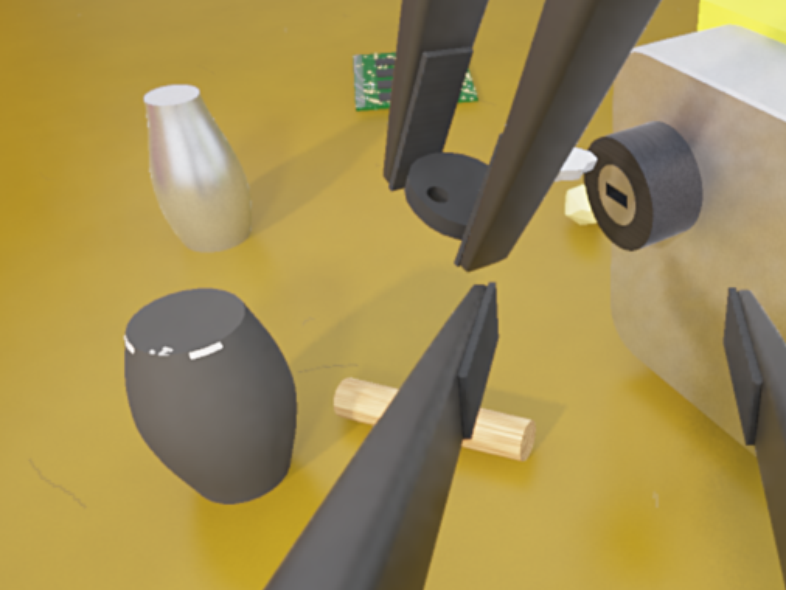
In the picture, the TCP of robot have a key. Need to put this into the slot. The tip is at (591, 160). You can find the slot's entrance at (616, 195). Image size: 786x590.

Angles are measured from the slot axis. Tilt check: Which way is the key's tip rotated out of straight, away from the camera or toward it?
The tip is rotated 14° away from the camera.

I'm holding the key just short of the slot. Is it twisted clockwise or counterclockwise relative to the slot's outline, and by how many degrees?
Clockwise, 21 degrees.

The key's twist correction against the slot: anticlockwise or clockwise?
The twist correction is anticlockwise.

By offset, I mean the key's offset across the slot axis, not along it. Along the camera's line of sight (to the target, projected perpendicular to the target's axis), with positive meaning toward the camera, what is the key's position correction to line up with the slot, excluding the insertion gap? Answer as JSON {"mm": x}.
{"mm": -6}

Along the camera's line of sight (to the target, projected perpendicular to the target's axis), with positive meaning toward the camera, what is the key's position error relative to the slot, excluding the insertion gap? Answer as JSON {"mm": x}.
{"mm": 6}
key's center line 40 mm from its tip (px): (432, 203)
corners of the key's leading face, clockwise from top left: (590, 152), (596, 159), (592, 169), (585, 162)
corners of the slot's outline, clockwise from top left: (605, 181), (627, 195), (627, 209), (605, 194)
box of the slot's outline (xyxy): [605, 181, 627, 209]
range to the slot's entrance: 18.9 cm
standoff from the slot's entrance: 7 mm
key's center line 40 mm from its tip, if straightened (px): (411, 218)
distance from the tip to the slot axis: 10 mm
